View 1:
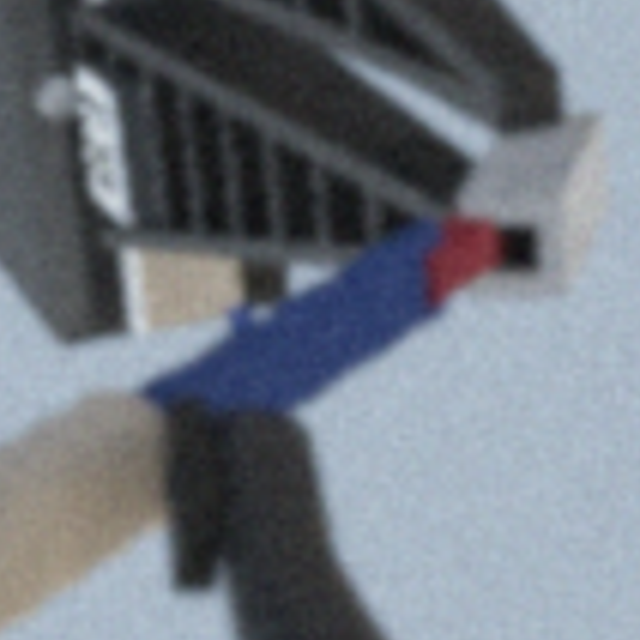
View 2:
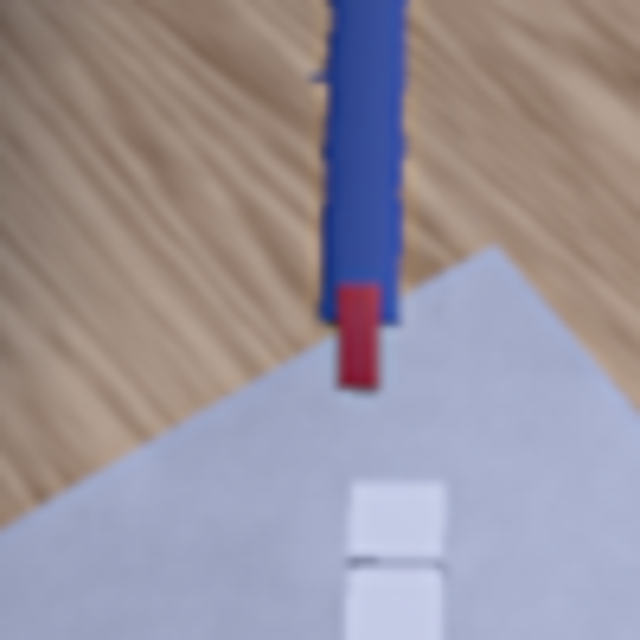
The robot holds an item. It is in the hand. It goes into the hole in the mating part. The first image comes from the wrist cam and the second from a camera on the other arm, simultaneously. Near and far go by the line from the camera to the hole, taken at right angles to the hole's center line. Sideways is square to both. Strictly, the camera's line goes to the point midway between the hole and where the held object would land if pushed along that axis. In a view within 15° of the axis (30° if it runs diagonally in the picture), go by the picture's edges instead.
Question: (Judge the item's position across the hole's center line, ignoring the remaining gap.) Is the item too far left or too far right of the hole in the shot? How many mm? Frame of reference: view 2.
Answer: Left, 3.9 mm

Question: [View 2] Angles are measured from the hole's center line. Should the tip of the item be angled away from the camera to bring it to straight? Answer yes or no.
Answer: no
